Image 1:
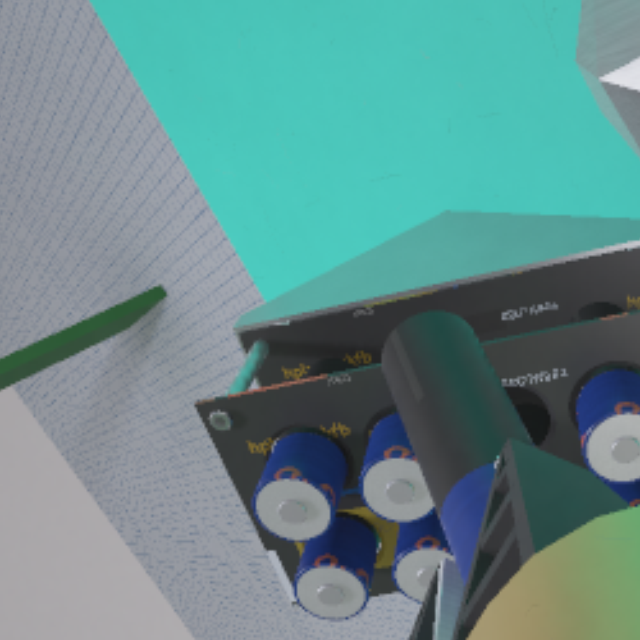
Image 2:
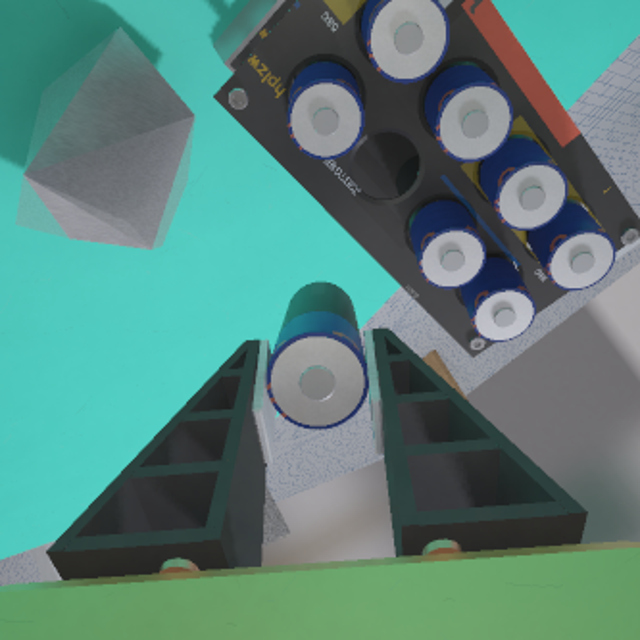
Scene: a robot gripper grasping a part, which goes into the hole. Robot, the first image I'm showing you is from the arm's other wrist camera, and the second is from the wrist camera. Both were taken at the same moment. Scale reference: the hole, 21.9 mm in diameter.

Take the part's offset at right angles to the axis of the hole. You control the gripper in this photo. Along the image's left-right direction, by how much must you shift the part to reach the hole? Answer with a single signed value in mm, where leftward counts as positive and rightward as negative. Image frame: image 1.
-20.0 mm

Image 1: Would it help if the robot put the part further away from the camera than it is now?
Yes

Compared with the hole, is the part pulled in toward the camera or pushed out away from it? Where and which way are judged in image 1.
Pulled in

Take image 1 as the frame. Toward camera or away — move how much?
34.3 mm away from the camera.

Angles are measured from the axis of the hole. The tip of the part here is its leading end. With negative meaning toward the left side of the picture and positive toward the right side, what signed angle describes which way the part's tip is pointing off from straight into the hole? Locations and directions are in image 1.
-18.4°

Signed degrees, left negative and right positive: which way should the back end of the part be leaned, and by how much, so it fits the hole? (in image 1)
-18.4°

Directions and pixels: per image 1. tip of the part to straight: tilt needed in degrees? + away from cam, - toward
+8.8°
